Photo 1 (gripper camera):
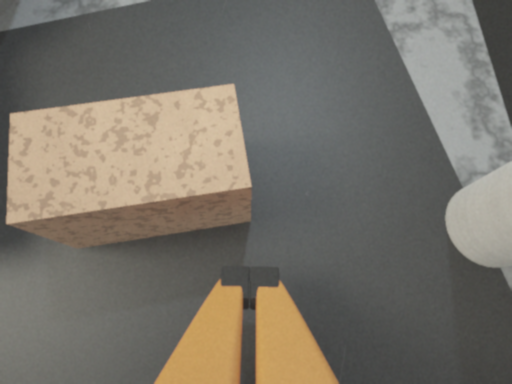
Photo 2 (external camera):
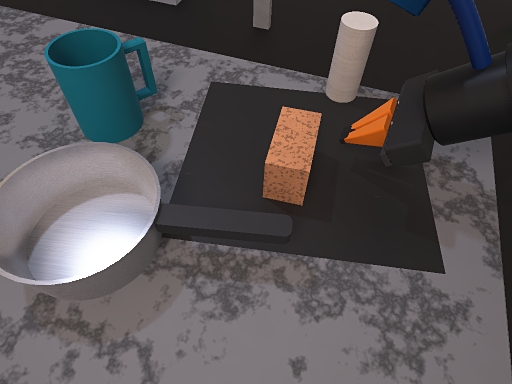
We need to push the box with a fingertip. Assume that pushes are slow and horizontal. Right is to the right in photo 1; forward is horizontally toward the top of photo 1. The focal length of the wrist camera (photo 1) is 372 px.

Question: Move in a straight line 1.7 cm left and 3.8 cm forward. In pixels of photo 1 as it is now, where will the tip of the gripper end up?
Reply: [211, 181]

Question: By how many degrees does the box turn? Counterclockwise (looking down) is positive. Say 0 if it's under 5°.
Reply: 14
